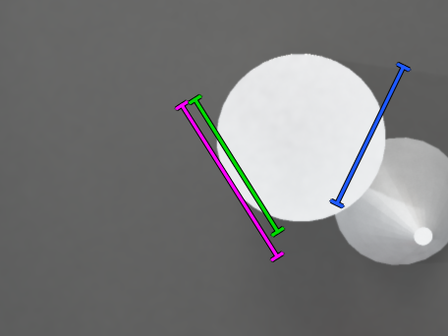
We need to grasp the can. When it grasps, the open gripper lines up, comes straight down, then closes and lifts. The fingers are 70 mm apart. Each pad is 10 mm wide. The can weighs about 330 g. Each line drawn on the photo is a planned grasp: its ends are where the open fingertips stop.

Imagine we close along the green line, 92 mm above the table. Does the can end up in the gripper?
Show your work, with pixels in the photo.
Open fingertips: [195, 99] and [277, 231]
Way in: clear.
The fingers overlap it by 30 mm from their tips.
They meet a corner or a slope.
That's too steep for friction to hold.
Answer: No.
